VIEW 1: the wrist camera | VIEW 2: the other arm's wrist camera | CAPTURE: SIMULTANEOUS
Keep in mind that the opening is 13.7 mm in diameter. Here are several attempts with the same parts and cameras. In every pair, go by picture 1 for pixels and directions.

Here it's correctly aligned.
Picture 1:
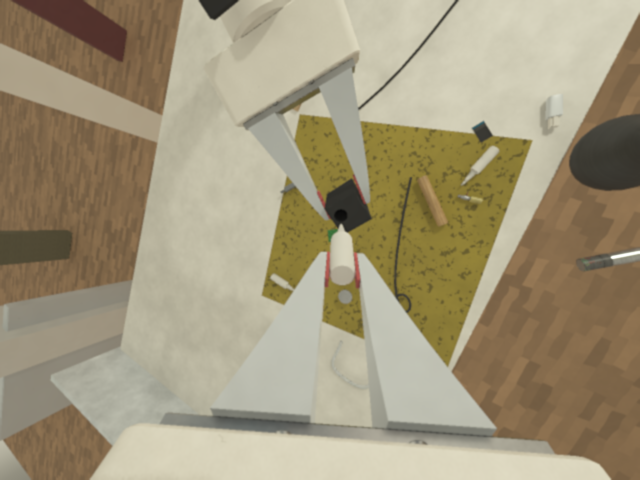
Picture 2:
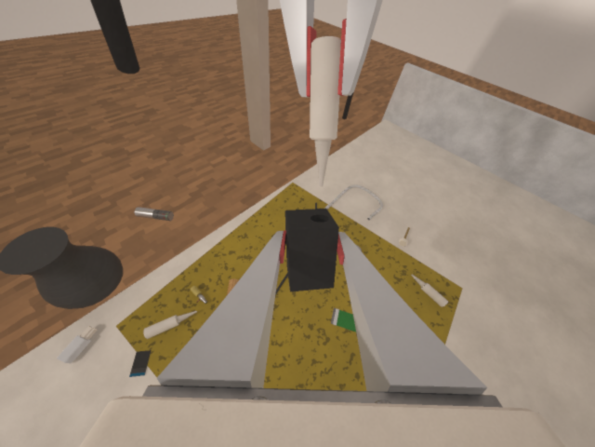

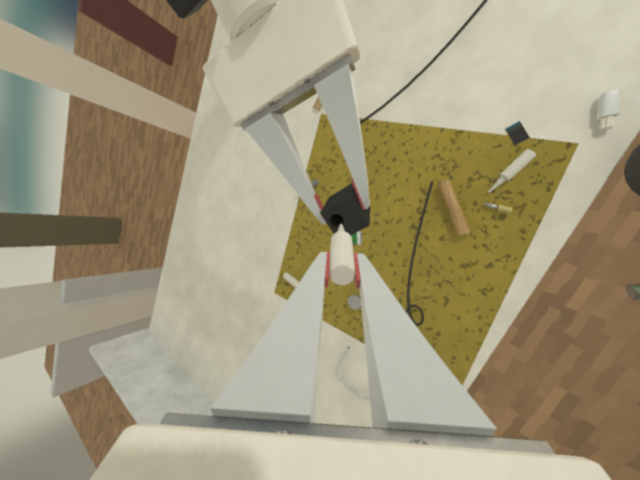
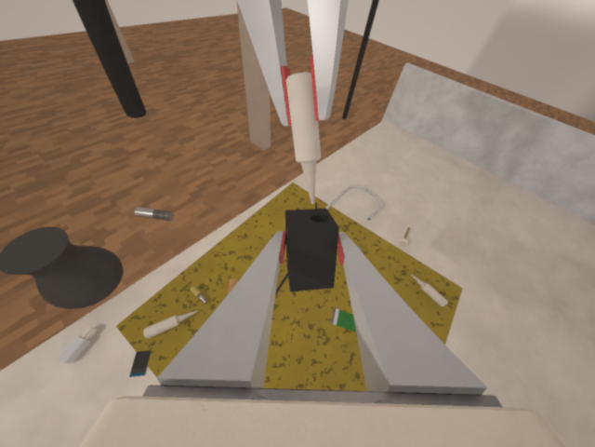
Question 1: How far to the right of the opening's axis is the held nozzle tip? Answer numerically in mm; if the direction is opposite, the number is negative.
5.4
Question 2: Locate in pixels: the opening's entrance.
[336, 220]

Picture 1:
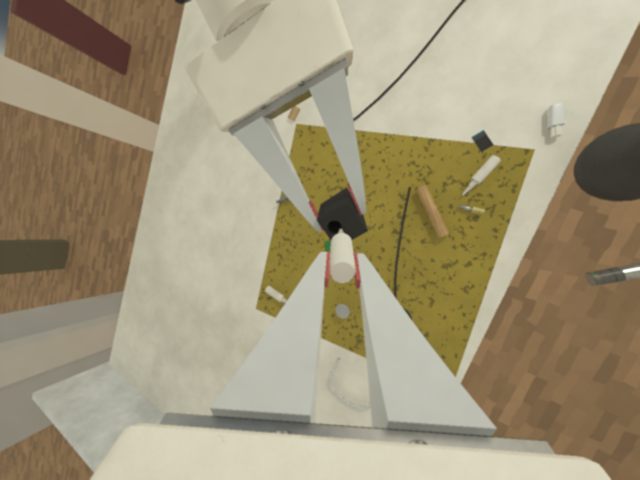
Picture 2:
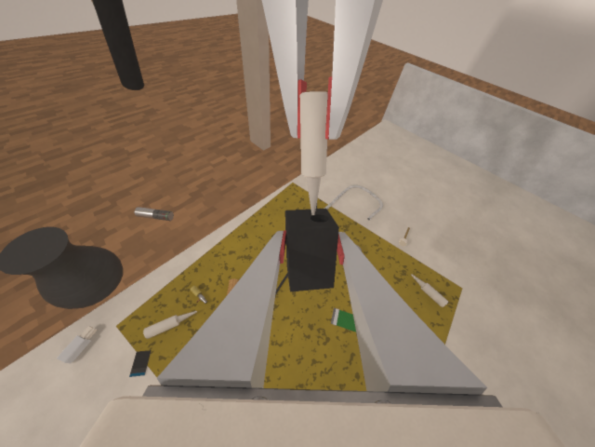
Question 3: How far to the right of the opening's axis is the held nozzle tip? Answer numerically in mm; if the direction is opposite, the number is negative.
5.8
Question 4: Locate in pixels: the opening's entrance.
[334, 227]

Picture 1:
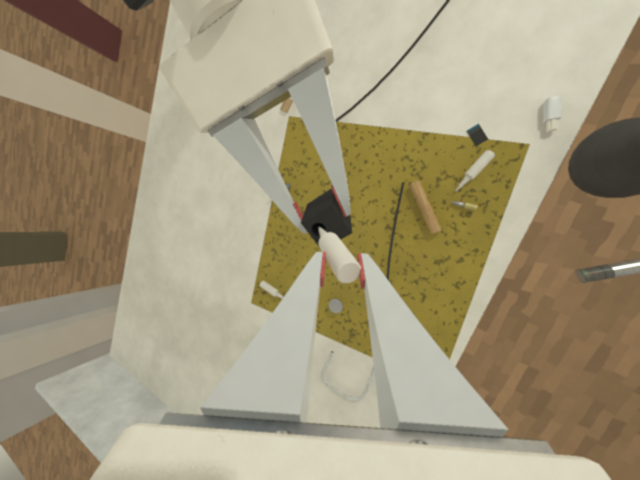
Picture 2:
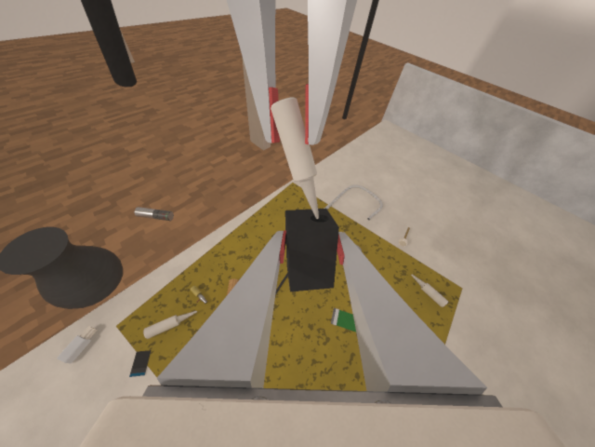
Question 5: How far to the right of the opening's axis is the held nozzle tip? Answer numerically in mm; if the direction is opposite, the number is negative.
0.8
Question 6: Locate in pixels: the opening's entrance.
[318, 229]

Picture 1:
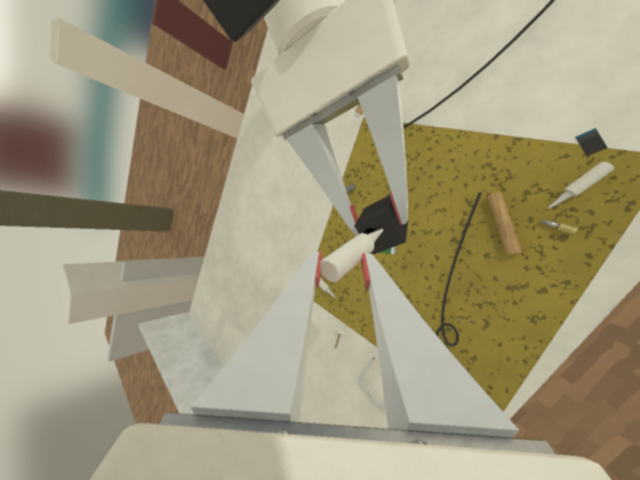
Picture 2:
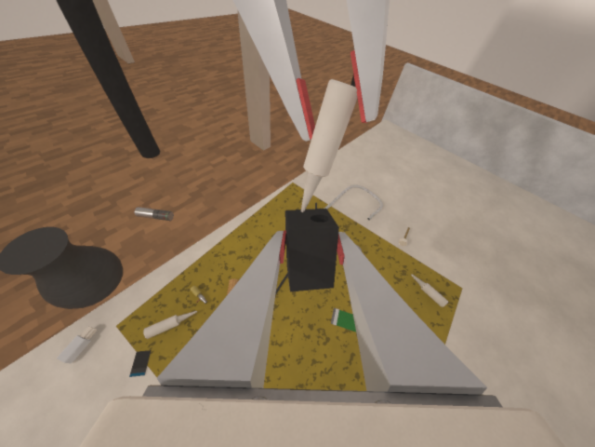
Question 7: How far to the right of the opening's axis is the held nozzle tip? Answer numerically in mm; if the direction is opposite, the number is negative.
7.6
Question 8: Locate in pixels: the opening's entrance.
[370, 234]
